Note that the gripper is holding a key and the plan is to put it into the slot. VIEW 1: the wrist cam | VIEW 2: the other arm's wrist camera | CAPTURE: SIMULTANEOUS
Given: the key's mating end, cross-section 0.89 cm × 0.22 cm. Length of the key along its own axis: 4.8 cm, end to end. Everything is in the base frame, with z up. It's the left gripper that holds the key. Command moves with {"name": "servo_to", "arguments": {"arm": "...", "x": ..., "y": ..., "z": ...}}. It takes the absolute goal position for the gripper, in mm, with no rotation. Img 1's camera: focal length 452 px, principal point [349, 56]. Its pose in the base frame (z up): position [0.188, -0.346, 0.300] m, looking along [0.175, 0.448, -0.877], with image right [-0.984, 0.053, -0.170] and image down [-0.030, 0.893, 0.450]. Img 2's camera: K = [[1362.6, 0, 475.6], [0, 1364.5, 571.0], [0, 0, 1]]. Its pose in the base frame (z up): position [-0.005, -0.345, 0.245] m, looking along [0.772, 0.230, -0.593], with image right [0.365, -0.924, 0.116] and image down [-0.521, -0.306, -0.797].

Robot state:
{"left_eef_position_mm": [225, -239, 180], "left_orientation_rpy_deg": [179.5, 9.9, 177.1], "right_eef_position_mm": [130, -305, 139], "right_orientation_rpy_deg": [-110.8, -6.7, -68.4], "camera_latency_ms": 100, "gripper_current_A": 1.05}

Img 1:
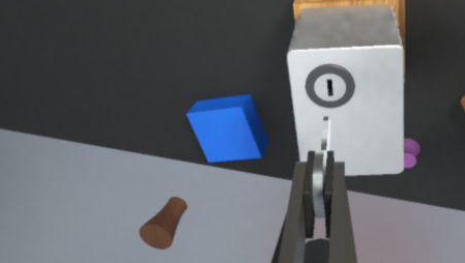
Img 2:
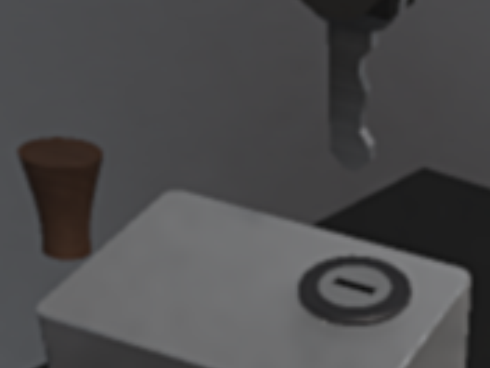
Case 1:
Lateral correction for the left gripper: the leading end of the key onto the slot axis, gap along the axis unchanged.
{"name": "servo_to", "arguments": {"arm": "left", "x": 225, "y": -239, "z": 180}}
